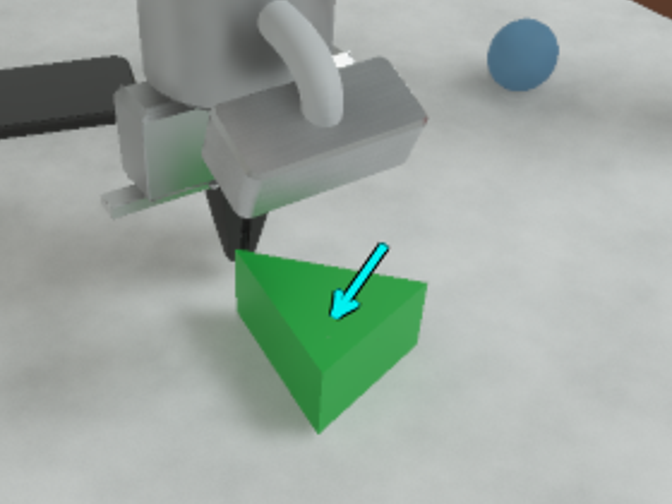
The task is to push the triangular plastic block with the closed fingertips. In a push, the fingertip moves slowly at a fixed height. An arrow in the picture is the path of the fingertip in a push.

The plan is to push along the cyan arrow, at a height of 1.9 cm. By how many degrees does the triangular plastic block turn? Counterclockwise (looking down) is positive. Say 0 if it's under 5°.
0
